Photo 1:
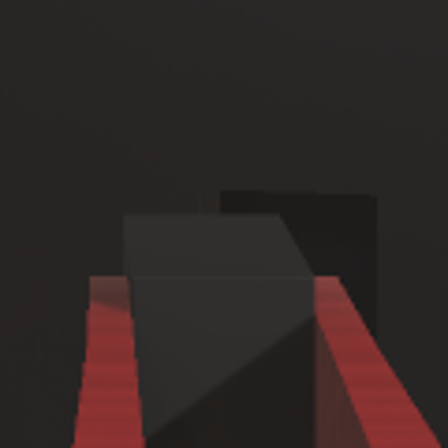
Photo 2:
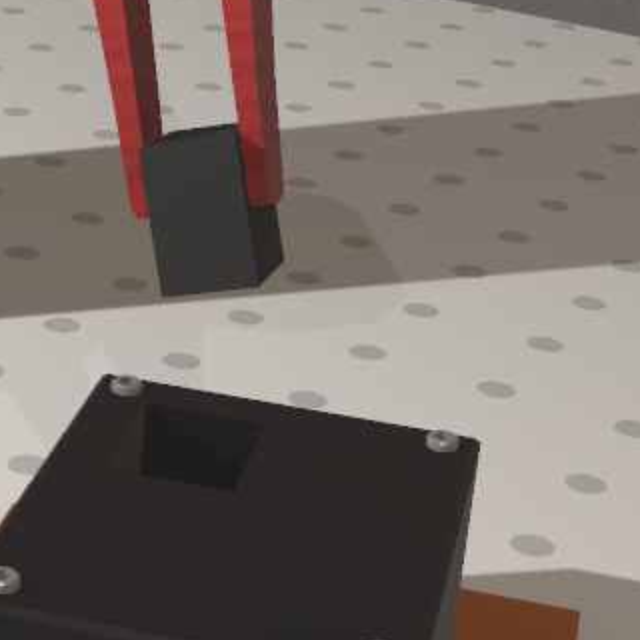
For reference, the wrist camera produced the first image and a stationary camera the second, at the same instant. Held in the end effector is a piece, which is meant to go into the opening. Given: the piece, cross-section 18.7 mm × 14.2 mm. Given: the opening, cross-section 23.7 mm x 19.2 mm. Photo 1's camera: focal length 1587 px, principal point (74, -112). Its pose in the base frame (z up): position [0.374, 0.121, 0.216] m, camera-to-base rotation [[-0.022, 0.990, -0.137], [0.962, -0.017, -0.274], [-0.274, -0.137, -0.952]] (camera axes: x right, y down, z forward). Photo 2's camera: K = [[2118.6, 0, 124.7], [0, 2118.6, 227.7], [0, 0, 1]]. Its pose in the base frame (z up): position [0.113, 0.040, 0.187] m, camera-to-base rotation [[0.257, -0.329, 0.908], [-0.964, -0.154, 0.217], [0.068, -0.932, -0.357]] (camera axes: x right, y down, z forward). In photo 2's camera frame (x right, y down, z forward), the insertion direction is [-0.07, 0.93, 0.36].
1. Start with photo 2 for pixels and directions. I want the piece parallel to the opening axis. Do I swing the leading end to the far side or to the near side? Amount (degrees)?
Far side, 12°
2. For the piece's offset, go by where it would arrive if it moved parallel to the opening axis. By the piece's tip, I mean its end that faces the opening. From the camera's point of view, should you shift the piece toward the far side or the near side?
The far side
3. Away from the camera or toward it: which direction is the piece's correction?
Away from the camera.
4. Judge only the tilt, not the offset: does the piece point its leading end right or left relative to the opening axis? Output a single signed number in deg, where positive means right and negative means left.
14
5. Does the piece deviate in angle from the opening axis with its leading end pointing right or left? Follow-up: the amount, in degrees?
Right, 14°
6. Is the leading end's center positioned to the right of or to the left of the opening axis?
Right
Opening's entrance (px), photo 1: (286, 305)
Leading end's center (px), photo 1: (200, 317)
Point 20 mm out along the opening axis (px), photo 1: (255, 329)
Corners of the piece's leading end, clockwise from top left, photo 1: (122, 215), (279, 215), (278, 420), (122, 420)
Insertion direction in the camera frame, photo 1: [0.27, 0.14, 0.95]
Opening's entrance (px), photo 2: (188, 445)
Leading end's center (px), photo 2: (224, 279)
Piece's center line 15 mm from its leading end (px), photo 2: (208, 177)
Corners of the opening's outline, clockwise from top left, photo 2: (146, 402), (265, 423), (233, 491), (105, 467)
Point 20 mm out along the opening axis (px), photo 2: (198, 323)
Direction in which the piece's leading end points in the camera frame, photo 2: [0.16, 0.98, 0.14]
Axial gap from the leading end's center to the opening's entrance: 28.4 mm
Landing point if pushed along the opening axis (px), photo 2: (208, 454)
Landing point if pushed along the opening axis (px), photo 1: (253, 286)
